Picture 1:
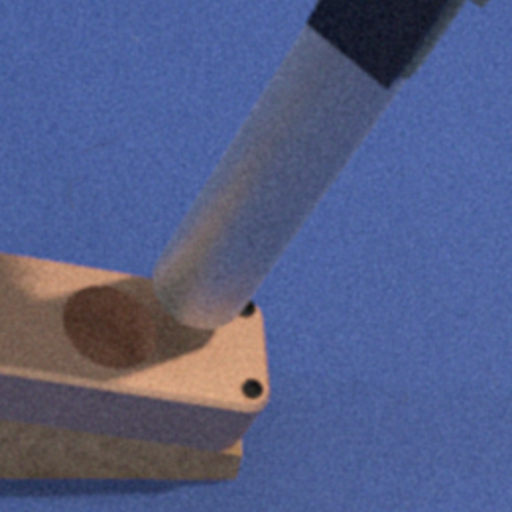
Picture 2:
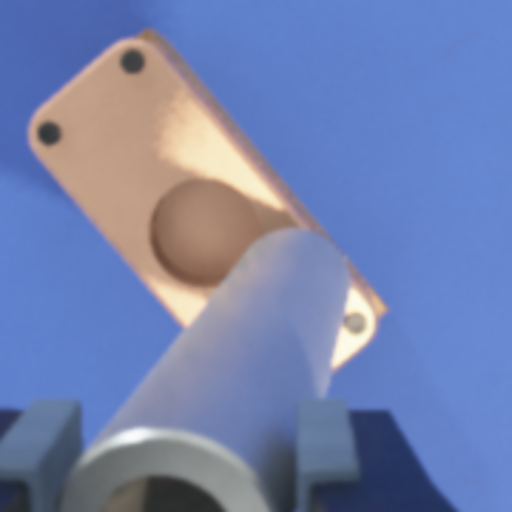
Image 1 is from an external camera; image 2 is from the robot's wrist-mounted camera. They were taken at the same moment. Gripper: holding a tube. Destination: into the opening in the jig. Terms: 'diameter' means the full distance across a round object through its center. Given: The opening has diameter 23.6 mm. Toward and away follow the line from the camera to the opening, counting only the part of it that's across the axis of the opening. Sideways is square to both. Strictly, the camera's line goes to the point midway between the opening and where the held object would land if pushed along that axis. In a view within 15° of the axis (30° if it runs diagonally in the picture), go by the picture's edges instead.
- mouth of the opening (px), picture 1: [109, 326]
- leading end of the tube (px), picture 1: [198, 285]
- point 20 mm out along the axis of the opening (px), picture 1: [139, 279]
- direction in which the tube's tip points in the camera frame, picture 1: [-0.26, 0.46, 0.85]
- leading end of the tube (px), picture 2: [293, 284]
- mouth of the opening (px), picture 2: [204, 233]
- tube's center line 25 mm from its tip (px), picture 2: [281, 309]
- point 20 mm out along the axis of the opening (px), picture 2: [198, 246]
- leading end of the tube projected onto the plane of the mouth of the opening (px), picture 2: [293, 276]
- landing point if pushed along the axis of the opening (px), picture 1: [182, 310]
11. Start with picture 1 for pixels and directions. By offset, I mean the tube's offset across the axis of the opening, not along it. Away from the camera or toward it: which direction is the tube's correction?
Toward the camera.
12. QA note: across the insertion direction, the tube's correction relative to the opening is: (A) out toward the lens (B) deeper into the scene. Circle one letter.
A
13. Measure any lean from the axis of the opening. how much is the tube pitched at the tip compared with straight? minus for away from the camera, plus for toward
-6°
